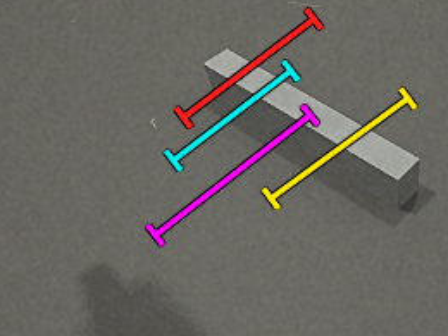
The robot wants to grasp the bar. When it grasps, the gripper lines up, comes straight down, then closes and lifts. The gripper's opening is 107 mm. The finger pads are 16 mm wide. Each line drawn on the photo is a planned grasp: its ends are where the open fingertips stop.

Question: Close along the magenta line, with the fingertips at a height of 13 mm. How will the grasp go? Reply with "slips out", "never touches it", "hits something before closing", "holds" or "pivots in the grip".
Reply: hits something before closing
